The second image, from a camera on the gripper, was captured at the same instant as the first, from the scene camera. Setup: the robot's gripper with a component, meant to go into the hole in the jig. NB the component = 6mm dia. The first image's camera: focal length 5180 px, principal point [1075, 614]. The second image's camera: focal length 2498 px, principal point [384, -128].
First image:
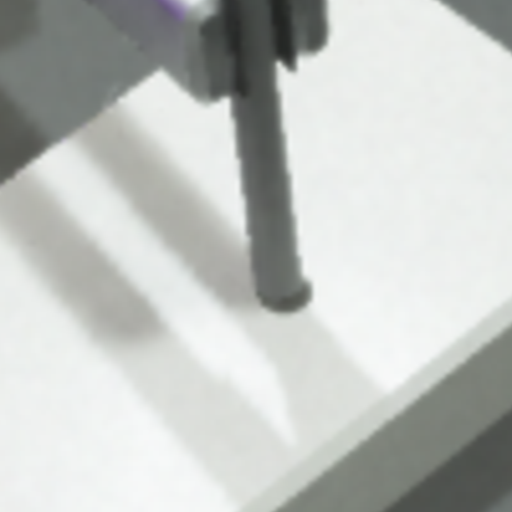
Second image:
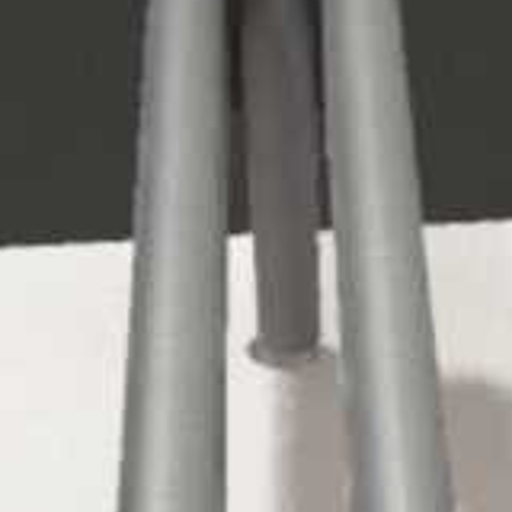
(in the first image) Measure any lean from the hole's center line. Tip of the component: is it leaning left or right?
Left.
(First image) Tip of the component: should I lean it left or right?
Right.
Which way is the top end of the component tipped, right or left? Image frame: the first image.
It's tipped right.
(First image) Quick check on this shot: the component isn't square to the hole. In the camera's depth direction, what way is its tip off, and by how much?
Toward the camera, 7°
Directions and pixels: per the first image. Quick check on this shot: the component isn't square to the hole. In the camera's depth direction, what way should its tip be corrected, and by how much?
Away from the camera, 7°
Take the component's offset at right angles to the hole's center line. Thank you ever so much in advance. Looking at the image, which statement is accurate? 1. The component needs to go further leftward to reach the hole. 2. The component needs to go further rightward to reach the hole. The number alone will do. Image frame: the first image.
2
